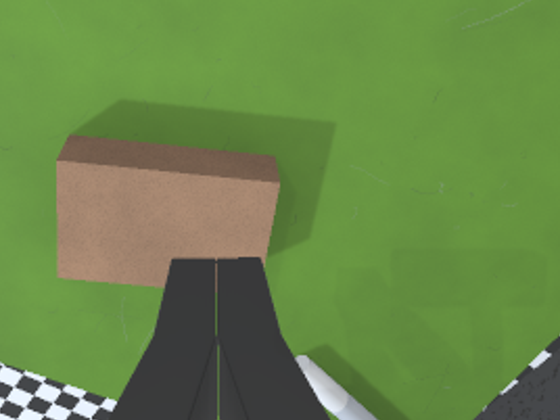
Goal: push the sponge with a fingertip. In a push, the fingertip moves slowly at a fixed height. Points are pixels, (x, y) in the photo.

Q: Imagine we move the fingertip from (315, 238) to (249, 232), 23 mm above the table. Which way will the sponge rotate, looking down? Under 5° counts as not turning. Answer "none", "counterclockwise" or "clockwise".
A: none

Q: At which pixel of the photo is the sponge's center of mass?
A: (165, 217)

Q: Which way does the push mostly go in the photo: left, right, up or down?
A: left
